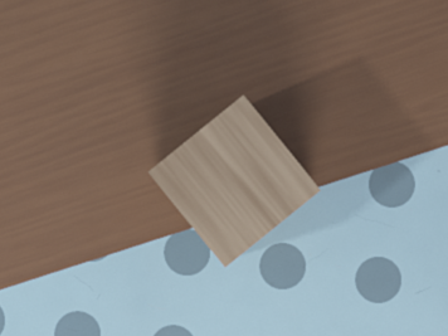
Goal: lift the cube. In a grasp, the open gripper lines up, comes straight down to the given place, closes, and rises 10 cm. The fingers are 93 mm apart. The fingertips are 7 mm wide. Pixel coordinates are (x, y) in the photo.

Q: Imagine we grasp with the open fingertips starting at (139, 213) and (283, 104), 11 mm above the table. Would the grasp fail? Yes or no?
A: No
